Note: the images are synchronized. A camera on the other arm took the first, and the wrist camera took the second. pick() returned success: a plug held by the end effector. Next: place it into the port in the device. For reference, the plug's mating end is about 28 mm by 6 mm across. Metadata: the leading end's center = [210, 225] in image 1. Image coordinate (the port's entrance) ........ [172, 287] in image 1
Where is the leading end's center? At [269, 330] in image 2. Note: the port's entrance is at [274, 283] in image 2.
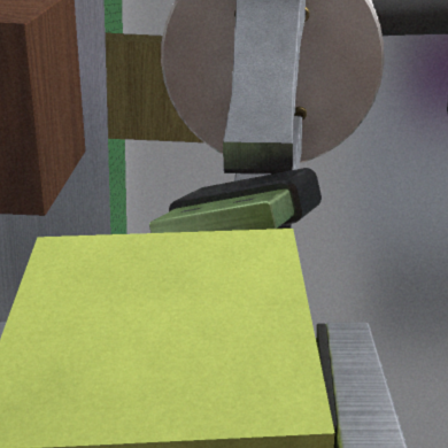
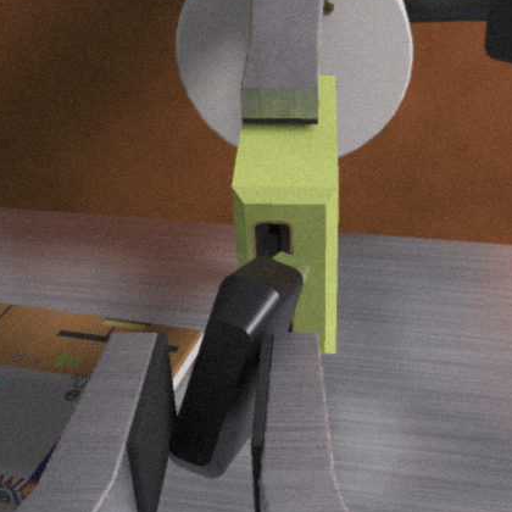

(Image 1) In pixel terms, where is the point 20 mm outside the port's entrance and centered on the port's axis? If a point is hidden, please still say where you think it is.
[175, 232]
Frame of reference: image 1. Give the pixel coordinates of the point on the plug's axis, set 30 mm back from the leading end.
[263, 192]
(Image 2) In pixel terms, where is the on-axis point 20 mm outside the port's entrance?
[269, 352]
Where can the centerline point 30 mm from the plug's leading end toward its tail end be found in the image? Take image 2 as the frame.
[211, 391]
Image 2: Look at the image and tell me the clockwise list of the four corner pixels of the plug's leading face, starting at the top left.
[279, 249], [311, 262], [260, 407], [229, 395]
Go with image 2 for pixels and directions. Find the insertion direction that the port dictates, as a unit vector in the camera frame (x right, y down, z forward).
[-0.03, -0.61, 0.79]
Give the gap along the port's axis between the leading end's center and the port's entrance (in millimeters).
22 mm
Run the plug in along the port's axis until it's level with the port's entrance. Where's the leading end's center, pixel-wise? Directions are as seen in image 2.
[275, 255]
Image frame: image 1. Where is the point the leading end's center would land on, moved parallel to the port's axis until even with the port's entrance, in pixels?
[210, 284]
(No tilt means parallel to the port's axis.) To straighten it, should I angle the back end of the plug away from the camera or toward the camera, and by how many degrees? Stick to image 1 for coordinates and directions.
Toward the camera, 11 degrees
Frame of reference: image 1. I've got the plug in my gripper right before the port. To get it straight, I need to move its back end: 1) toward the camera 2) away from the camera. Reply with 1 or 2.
1
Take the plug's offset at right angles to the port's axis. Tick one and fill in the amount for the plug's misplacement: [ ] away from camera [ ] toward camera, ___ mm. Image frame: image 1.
Toward camera, 1 mm
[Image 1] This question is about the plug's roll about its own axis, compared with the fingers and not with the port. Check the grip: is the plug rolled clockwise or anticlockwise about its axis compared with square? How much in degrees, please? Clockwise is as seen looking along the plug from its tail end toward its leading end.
clockwise, 19°
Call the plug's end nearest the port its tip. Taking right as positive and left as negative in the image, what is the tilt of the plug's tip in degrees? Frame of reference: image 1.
-26°
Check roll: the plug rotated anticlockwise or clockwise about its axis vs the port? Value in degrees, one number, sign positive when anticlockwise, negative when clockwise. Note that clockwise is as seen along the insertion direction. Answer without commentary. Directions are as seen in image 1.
-16
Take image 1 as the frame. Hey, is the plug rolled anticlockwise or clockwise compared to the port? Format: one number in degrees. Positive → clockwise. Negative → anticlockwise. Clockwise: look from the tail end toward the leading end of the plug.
16
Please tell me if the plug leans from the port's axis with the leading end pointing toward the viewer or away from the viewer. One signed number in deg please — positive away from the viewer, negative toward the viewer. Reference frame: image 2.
24
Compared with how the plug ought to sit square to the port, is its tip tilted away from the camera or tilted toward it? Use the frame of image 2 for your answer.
Away from the camera
